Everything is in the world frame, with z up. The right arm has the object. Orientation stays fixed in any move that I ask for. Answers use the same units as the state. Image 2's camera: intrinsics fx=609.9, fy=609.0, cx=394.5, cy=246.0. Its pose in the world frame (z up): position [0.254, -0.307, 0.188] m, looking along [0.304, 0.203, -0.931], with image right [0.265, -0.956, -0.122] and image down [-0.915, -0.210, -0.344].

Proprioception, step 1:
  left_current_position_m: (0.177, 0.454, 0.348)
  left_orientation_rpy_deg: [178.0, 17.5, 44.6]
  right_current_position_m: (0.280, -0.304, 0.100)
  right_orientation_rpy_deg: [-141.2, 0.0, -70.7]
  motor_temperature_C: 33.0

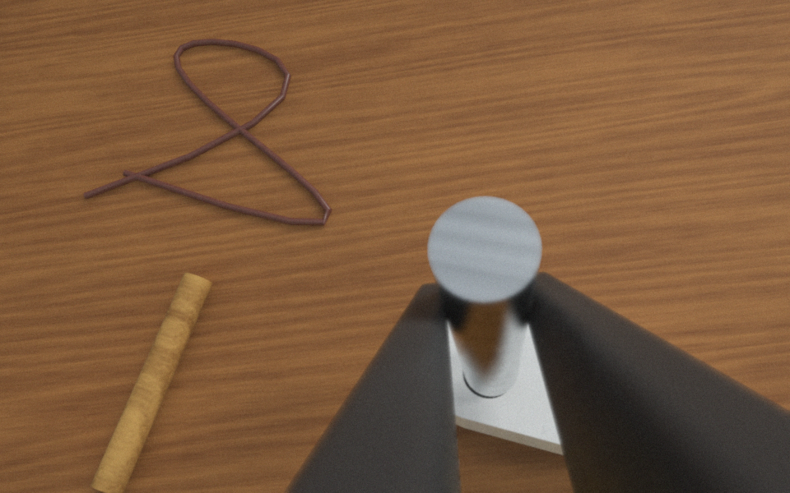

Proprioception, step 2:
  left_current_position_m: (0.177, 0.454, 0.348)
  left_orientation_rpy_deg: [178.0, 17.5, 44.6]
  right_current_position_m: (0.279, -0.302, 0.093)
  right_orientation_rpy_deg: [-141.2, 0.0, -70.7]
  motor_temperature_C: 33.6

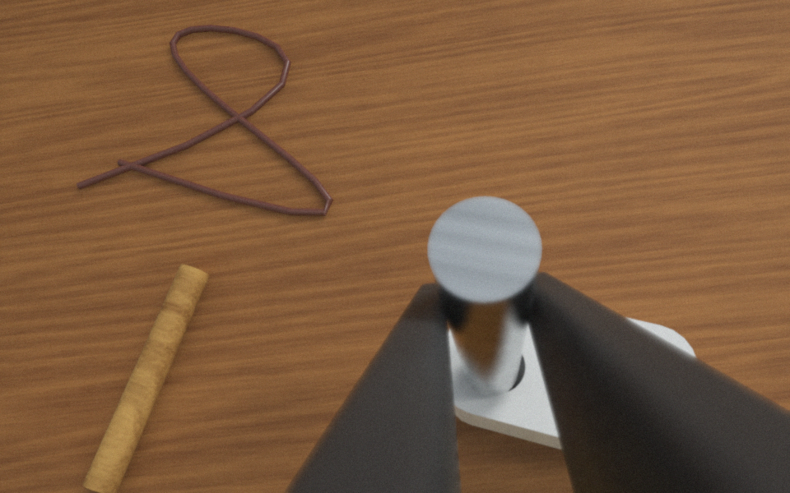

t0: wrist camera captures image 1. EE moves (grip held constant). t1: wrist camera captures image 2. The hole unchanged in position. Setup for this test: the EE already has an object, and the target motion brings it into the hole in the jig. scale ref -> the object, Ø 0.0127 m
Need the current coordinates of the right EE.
(0.279, -0.302, 0.093)

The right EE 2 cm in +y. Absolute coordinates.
(0.279, -0.282, 0.093)
